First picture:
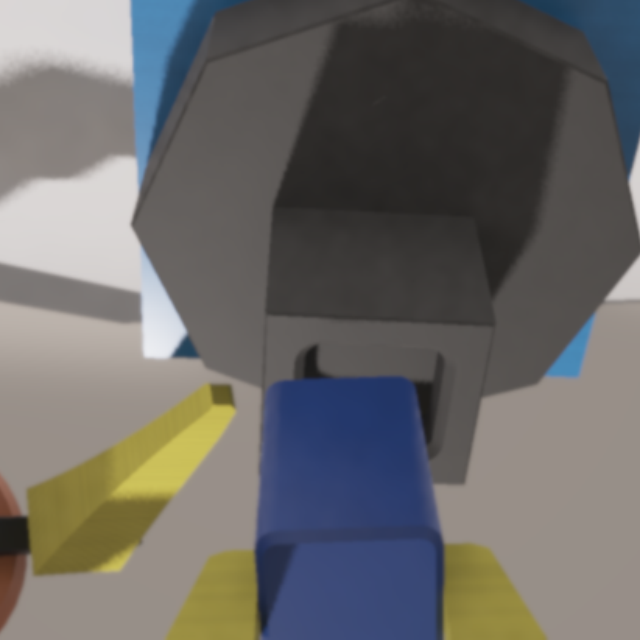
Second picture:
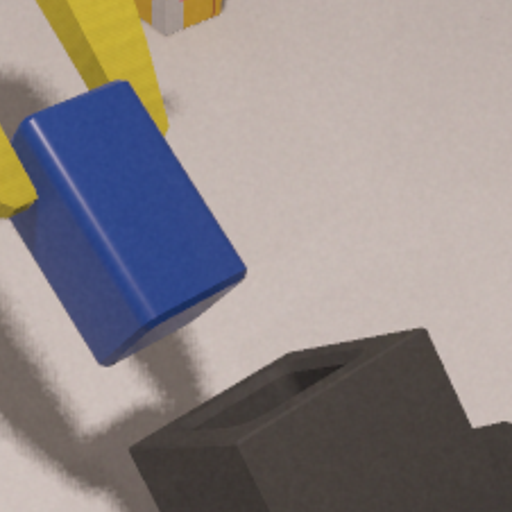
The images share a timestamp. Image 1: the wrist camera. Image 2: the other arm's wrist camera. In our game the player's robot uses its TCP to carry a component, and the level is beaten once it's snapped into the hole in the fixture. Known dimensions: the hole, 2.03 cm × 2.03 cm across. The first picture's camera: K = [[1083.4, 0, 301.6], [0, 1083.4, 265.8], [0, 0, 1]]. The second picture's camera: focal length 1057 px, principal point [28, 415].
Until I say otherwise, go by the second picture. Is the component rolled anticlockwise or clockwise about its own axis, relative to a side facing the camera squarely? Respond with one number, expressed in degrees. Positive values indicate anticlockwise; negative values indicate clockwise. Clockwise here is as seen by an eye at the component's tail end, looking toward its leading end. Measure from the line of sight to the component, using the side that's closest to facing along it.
+33
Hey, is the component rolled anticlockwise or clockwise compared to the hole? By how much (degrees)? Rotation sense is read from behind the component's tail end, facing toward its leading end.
Anticlockwise, 6°
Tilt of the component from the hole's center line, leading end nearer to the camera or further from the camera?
Nearer
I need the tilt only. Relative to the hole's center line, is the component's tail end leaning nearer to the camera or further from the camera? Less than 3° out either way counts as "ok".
Further
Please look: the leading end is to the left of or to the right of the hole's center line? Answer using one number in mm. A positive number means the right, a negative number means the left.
-7.3
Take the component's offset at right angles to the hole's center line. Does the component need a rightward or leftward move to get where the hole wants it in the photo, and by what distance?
Rightward, 7.3 mm
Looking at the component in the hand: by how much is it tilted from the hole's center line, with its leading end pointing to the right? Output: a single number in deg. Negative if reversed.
+6
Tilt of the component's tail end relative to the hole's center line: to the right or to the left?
Left
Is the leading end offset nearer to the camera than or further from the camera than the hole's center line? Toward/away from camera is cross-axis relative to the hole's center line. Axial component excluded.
Further
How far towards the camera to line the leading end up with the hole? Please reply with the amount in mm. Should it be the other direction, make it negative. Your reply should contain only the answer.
+3.2
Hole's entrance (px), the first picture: [370, 405]
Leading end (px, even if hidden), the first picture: [342, 439]
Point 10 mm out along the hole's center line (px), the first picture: [373, 453]
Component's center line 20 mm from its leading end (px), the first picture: [347, 531]
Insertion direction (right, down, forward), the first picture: [0.02, -0.57, 0.82]
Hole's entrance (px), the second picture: [265, 390]
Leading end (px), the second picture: [174, 324]
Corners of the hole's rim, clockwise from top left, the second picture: [176, 427], [280, 364], [363, 350], [247, 421]
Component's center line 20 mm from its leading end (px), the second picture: [102, 208]
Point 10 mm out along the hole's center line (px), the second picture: [234, 327]
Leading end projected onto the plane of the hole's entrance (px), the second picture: [216, 409]
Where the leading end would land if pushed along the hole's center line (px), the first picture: [340, 371]
